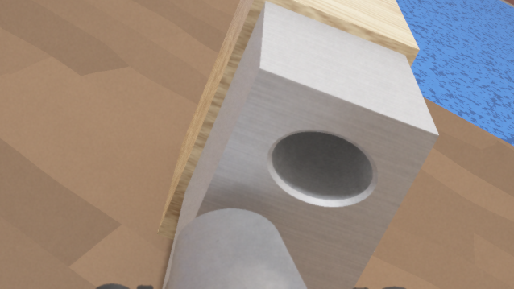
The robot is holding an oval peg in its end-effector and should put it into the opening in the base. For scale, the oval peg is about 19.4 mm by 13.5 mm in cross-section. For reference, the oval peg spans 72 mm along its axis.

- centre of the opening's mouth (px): (322, 169)
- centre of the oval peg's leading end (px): (228, 245)
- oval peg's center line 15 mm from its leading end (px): (231, 266)
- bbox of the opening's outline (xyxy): [271, 133, 372, 202]
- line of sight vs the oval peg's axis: 13°
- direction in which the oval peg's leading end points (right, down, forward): [-0.12, 0.04, 0.99]
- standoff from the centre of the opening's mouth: 8 mm
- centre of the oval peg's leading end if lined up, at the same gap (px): (325, 193)
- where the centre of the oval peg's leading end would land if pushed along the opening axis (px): (231, 219)
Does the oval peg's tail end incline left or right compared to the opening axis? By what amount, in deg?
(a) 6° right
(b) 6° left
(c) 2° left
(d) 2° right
a
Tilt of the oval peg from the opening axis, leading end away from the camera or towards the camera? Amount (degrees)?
25° away
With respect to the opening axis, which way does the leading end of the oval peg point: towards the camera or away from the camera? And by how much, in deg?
25° away
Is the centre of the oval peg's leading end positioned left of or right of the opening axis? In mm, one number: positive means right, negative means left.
-17
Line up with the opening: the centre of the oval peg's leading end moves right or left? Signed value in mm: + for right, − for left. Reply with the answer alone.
17
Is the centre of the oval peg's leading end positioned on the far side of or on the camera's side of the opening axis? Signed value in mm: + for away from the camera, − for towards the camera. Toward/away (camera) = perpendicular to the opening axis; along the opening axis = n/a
12
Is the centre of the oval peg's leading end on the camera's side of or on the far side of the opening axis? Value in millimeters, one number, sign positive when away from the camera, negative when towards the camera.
12
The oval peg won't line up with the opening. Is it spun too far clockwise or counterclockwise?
It's spun 23° too far counterclockwise.
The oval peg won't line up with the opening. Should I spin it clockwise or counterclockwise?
Spin it 23° clockwise.
